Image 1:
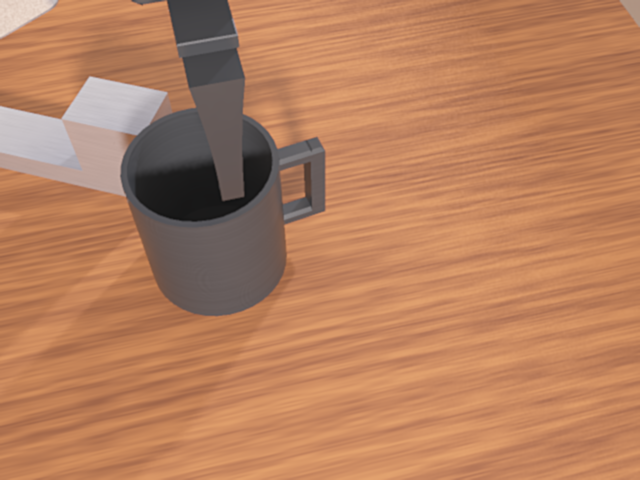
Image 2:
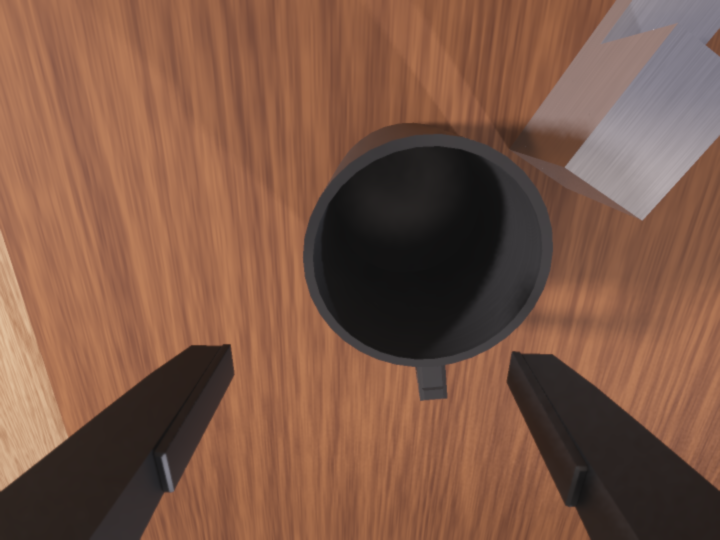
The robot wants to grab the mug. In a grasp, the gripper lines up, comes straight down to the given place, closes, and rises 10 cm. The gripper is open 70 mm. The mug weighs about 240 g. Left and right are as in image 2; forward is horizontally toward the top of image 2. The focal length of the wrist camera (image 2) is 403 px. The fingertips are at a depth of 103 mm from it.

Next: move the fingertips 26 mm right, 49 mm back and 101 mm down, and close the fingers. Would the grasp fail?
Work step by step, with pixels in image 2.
Open fingertips: (354, 328) and (486, 331)
Their height above the table: 31 mm
Way in: clear.
The fingers overlap it by 46 mm from their tips.
Width at the pads: 12 mm
Once gripped, the pads press on it head-on.
Weight: about 240 g
Center of mass: (413, 235), 55 mm horizontally from the middle of where it's gripped
The pads can hold that.
Answer: No.

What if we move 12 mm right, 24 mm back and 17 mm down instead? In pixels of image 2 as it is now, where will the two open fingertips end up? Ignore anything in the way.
(297, 392) and (520, 399)

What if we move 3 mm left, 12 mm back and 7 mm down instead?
(235, 378) and (483, 385)

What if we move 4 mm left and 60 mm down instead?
(272, 270) and (450, 274)

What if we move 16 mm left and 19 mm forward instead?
(157, 290) and (450, 296)
